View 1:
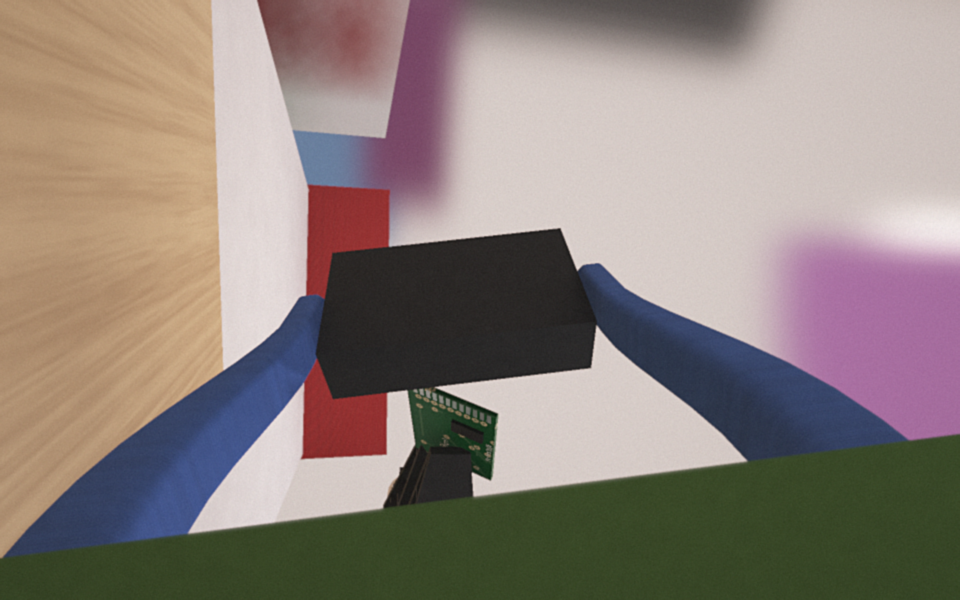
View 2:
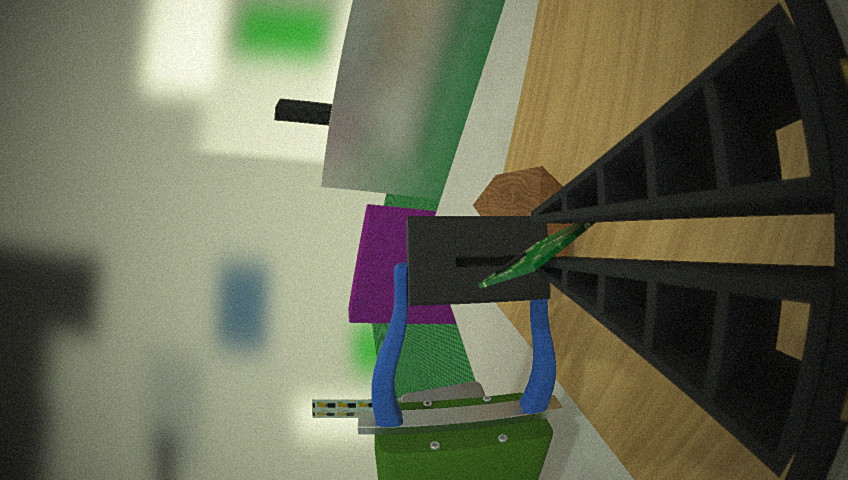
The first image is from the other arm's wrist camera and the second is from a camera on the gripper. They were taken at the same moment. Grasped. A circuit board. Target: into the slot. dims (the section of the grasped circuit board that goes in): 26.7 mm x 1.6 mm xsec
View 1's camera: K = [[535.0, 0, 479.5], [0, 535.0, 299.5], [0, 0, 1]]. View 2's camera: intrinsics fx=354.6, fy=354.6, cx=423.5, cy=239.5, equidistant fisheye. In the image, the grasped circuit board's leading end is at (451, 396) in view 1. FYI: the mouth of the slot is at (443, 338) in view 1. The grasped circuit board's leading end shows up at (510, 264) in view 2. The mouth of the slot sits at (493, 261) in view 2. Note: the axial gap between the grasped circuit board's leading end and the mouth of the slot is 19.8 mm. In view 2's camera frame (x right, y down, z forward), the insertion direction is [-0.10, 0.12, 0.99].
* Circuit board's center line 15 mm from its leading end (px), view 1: (452, 424)
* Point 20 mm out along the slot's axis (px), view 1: (450, 389)
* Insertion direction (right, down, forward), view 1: [-0.06, -0.74, -0.67]
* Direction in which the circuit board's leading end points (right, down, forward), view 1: [0.02, -0.67, -0.74]
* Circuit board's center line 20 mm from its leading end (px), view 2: (537, 252)
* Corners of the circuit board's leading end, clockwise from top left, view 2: (477, 284), (537, 242), (539, 245), (480, 288)
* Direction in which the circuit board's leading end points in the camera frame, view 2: [-0.16, 0.23, 0.96]
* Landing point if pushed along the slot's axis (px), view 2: (493, 267)
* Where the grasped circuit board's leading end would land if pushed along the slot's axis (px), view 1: (443, 345)
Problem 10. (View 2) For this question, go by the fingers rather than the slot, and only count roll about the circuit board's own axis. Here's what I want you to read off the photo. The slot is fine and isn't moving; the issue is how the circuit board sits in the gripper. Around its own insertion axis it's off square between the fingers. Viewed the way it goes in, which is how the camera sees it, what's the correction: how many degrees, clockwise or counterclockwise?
31 degrees clockwise
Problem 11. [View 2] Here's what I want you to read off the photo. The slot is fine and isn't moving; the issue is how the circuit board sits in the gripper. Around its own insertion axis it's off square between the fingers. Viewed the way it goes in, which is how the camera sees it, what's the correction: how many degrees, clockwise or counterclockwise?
31 degrees clockwise
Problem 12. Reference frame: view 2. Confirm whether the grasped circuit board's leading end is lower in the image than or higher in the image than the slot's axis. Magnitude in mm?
Lower, 2 mm
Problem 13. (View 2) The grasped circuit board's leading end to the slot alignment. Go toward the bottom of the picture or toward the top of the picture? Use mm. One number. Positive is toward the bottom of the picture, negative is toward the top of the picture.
-2
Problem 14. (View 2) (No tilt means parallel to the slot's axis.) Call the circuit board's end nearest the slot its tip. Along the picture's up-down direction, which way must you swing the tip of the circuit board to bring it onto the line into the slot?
Upward
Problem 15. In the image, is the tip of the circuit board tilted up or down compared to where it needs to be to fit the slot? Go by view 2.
down
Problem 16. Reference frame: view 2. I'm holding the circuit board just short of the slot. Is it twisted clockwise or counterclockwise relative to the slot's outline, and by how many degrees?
Counterclockwise, 31 degrees.
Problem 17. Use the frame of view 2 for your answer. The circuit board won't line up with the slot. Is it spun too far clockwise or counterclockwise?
It's spun 31° too far counterclockwise.
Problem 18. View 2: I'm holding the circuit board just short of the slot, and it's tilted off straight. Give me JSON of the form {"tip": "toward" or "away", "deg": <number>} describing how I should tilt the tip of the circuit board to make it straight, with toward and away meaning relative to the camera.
{"tip": "away", "deg": 5}
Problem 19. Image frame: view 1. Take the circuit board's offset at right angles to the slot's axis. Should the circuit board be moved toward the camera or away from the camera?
away from the camera
